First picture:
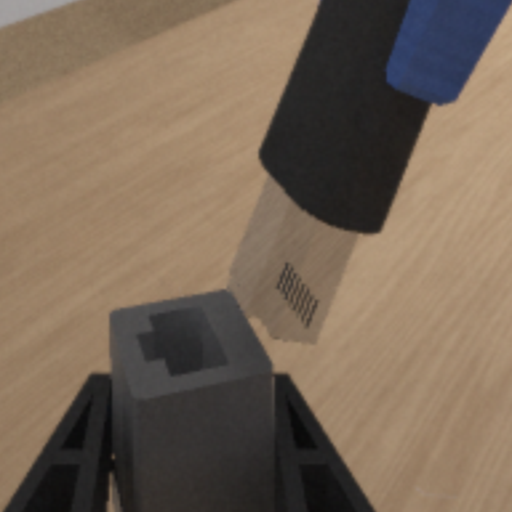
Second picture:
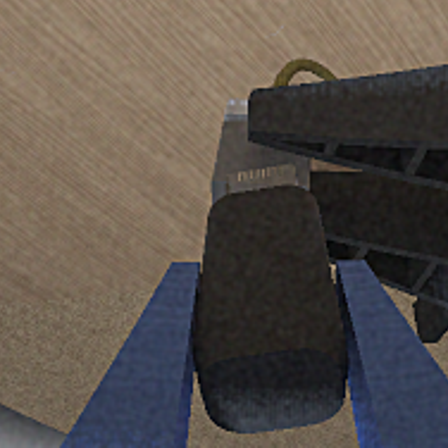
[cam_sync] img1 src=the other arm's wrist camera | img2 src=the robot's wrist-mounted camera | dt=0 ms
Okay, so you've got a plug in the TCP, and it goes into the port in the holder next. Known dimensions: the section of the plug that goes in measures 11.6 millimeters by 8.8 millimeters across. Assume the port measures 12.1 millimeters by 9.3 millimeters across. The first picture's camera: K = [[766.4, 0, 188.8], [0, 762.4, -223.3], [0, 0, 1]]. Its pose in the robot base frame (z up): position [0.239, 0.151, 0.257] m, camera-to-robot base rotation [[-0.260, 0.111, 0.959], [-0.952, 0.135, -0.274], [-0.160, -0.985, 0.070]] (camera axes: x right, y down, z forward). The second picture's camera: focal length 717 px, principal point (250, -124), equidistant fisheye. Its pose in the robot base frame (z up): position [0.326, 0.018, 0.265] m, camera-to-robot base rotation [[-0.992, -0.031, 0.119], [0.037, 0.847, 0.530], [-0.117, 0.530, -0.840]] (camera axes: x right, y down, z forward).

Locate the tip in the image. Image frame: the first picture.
(269, 308)

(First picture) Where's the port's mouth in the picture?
(186, 338)

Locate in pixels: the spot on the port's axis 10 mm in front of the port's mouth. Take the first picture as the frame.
(184, 253)

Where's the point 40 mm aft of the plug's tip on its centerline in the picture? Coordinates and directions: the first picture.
(390, 9)

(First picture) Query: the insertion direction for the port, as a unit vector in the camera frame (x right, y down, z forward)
[0.03, 1.00, -0.09]

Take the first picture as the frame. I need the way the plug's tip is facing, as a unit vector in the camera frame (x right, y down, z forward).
[-0.40, 0.91, -0.09]

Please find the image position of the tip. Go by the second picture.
(263, 185)

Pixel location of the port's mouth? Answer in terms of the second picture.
(259, 212)

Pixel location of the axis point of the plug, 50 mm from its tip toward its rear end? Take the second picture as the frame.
(271, 367)

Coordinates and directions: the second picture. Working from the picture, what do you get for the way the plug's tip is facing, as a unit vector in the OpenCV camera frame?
[0.00, 0.00, 1.00]

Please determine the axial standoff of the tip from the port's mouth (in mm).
2.3 mm

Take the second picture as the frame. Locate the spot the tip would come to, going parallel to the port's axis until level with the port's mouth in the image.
(264, 175)

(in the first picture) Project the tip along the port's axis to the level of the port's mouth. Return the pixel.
(270, 327)

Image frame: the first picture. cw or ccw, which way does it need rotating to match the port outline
cw

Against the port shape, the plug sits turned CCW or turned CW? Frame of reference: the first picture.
CCW

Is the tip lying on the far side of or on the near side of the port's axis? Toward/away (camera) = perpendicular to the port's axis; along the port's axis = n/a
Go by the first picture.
far side

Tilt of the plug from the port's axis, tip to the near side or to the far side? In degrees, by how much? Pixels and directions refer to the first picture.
near side, 1 deg

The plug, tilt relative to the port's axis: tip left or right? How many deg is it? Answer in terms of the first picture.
left, 25 deg
